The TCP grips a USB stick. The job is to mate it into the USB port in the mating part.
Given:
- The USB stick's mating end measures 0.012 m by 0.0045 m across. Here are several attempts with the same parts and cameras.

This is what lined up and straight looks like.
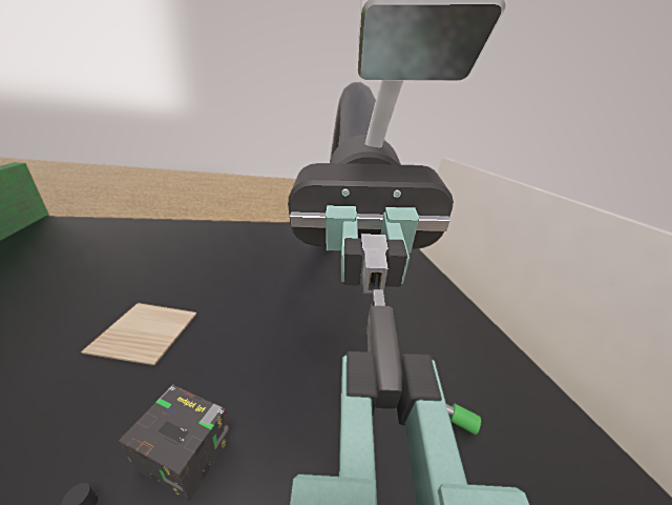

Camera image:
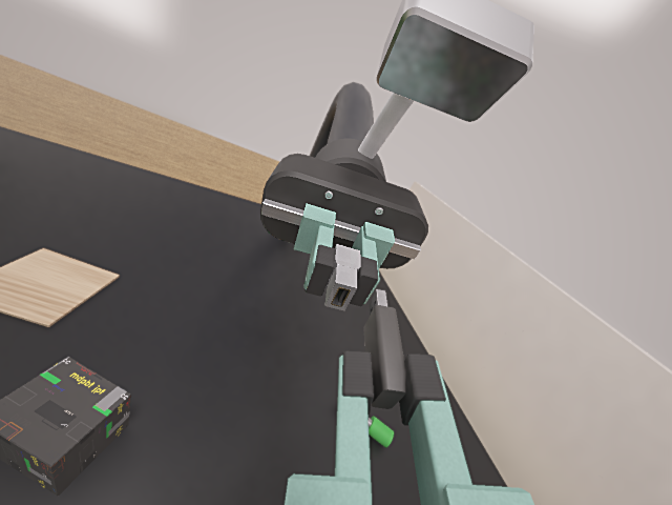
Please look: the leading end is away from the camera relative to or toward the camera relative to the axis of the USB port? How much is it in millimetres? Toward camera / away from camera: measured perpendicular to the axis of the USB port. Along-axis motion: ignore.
0.1 mm toward

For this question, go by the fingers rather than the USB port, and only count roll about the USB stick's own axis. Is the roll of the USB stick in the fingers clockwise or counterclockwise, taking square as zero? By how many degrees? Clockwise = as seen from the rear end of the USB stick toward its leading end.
13° clockwise

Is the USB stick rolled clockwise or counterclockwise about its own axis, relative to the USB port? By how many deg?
5° counterclockwise

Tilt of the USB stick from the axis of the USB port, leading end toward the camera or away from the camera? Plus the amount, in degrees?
0°

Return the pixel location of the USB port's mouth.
(340, 297)

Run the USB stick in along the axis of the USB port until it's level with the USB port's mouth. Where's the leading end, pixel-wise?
(376, 297)

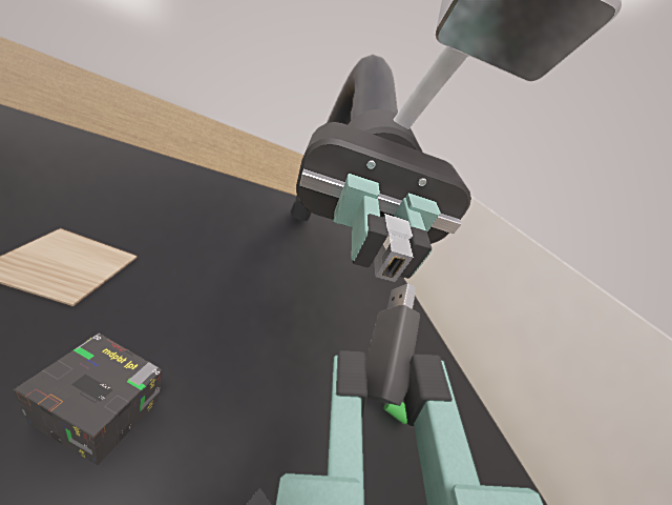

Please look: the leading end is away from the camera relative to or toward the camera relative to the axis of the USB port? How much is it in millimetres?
3.0 mm away

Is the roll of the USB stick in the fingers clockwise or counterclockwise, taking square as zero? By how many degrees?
28° clockwise

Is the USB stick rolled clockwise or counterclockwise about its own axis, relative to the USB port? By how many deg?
13° clockwise

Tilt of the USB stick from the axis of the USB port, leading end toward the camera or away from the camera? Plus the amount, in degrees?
9° toward

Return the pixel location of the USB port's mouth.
(393, 267)

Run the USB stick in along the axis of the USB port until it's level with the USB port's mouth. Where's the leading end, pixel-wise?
(400, 270)
